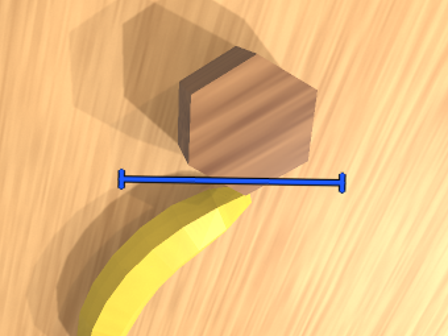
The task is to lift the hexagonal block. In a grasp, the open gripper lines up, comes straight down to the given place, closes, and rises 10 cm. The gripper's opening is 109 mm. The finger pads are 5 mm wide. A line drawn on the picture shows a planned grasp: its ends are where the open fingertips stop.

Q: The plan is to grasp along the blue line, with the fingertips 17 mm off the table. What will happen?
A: It slips out as the fingers close.
